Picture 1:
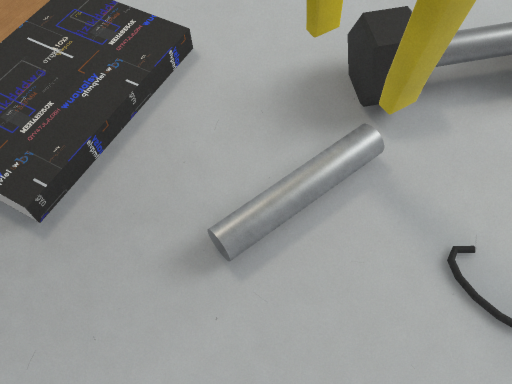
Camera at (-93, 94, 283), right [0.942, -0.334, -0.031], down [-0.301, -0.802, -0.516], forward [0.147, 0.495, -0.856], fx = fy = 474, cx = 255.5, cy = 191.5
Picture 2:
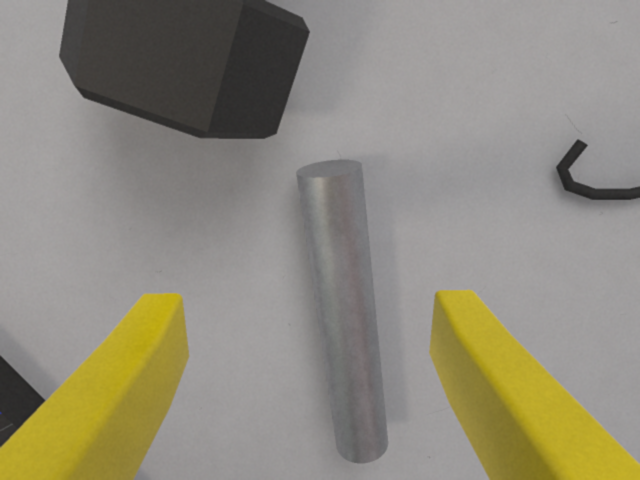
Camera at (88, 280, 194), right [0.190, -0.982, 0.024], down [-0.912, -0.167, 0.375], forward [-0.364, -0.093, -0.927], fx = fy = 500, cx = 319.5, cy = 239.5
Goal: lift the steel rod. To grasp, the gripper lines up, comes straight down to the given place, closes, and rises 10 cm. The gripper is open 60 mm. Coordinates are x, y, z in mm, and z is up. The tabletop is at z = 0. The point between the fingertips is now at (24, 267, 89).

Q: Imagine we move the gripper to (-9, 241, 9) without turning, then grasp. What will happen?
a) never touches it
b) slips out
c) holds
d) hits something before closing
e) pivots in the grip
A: c
